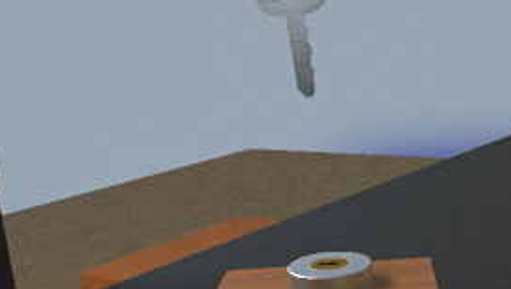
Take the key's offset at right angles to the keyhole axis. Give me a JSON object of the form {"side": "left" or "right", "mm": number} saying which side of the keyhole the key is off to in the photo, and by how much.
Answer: {"side": "left", "mm": 1.4}
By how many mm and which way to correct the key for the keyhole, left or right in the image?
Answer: 1.4 mm right
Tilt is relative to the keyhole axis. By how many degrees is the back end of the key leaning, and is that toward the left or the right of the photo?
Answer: 5°, toward the left.
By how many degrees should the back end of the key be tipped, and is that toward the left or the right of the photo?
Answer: 5°, toward the right.
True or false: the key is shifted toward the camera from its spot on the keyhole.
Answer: False
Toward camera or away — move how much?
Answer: 4.5 mm toward the camera.
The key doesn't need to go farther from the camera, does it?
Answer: No, it doesn't.
